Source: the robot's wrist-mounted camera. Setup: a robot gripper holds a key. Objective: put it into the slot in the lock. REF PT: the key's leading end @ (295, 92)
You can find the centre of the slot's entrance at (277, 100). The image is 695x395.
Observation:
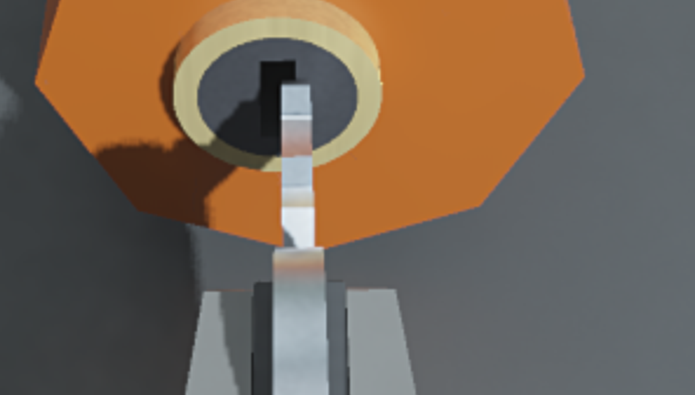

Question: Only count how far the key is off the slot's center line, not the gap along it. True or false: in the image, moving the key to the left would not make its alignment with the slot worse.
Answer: True

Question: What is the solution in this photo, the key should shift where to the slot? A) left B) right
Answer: A

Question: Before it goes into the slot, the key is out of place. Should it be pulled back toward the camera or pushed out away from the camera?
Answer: Pushed out

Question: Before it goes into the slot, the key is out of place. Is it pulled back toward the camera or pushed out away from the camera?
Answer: Pulled back

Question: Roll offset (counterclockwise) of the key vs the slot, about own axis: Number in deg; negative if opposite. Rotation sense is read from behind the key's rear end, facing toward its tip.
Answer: +0.6

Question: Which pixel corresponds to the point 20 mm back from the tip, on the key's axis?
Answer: (298, 265)

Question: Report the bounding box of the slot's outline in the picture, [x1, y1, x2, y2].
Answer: [258, 60, 295, 137]

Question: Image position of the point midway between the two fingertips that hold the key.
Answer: (300, 327)

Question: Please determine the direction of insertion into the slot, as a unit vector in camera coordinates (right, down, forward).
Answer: [-0.03, -0.83, 0.56]

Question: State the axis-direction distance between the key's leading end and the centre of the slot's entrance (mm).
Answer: 0.2

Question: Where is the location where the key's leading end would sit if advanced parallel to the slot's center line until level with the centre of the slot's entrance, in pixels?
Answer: (295, 91)

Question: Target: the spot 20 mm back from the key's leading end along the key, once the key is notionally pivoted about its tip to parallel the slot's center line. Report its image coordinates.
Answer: (300, 265)
